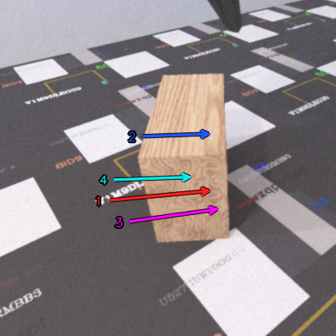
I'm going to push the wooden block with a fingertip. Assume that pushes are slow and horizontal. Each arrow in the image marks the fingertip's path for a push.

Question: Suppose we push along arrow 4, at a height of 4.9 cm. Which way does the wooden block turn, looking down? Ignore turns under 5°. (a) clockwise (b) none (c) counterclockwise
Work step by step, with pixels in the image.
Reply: The push goes from (114, 179) to (189, 177).
In the image, it goes mostly right.
The center of mass is at (193, 150).
The push's line passes below the center of mass.
Pushing right, below the center of mass, turns it counterclockwise.
Answer: c
